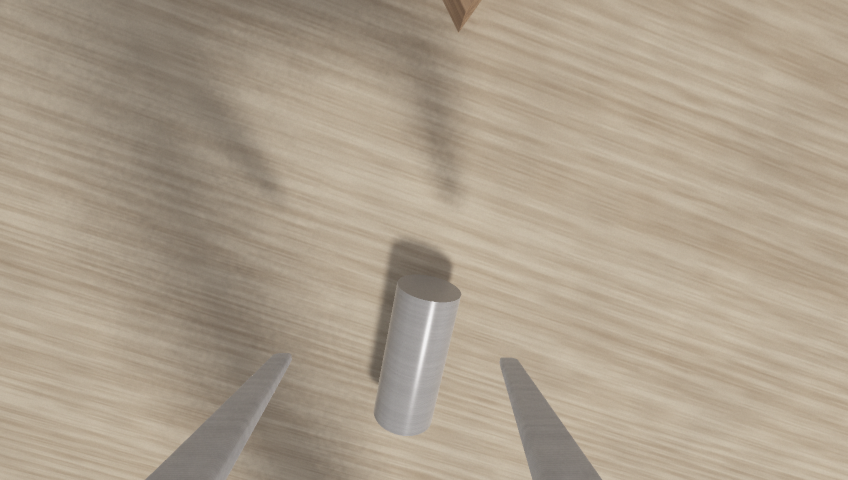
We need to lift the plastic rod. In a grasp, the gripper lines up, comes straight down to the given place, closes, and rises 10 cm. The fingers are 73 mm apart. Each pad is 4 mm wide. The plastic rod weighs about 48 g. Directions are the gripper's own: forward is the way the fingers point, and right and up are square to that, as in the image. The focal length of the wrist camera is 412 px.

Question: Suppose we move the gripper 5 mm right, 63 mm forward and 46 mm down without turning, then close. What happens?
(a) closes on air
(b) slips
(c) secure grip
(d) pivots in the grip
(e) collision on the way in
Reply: c

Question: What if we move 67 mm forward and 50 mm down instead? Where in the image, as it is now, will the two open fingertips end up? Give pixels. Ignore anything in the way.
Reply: [337, 371] and [472, 373]

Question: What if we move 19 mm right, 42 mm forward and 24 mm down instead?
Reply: [365, 353] and [523, 356]

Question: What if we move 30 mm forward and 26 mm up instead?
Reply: [310, 258] and [491, 261]
